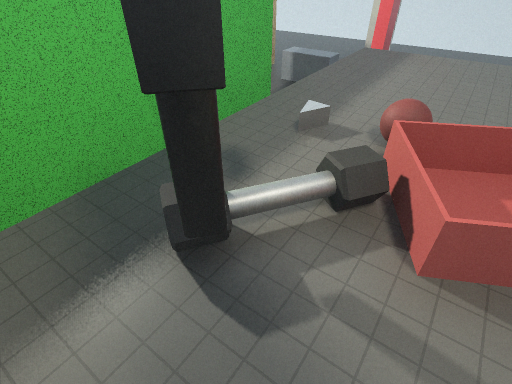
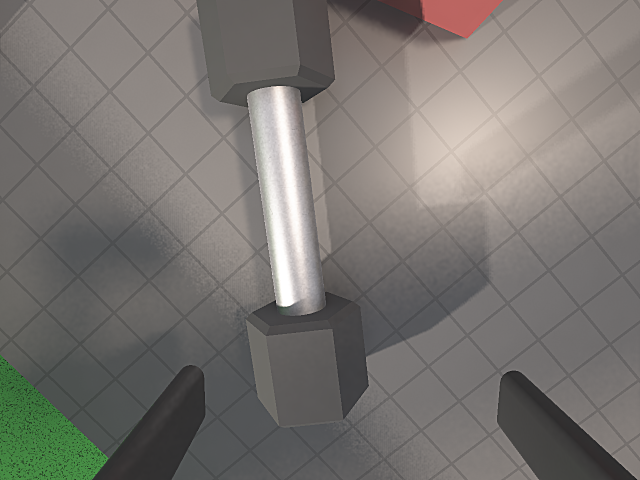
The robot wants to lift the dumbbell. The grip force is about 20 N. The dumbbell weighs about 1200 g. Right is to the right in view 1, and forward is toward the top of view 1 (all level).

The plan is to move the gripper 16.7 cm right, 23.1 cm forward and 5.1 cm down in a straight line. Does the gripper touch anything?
Yes
